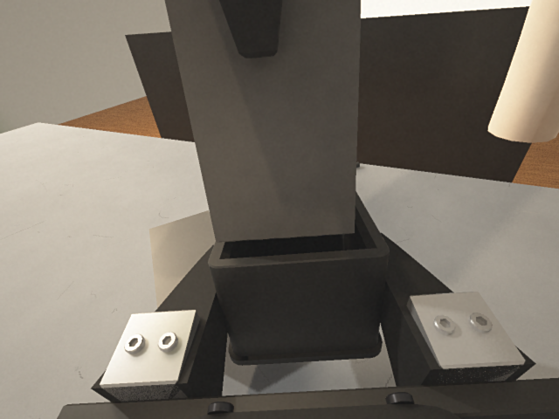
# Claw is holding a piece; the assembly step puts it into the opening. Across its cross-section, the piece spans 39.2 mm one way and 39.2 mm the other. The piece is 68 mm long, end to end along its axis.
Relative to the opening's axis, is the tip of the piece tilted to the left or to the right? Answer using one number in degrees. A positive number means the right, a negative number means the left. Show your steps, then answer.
Tip at (285, 210)
30 mm back along its center line: (277, 121)
If it were straight, that would be at (276, 122)
The difference has a component of 0.7 px to the right
At about 3.32 px/mm, that's 0.7 / 3.32 = 0.2 mm
Its rear end leans asin(0.2 / 30) = 0° that way
Final answer: 0

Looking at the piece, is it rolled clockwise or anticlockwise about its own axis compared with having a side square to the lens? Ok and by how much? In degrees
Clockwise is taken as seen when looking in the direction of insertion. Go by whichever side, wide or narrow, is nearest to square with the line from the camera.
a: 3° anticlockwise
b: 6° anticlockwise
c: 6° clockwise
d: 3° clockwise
d

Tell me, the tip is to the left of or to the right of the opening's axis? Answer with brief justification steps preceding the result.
Tip at (285, 210), opening at (294, 214)
Gap along the axis ≈ 1.8 mm
Pushed straight in, it lands at (285, 214)
Its miss has a component of 8.8 px to the left
Scale that way ≈ 2.83 px/mm
Offset = 8.8 / 2.83 = 3.1 mm
Final answer: Left

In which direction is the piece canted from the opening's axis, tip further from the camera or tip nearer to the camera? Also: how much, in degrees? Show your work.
Tip at (285, 210)
30 mm back along its center line: (277, 121)
If it were straight, that would be at (276, 122)
The difference has a component of 1.6 px further from the camera
At about 0.63 px/mm, that's 1.6 / 0.63 = 2.5 mm
Its rear end leans asin(2.5 / 30) = 5° that way, so its tip points nearer to the camera
Final answer: Nearer, 5°
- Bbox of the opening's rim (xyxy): [227, 186, 367, 254]
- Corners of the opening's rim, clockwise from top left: (245, 194), (340, 186), (367, 244), (227, 254)
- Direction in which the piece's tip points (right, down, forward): [0.08, 0.91, 0.40]
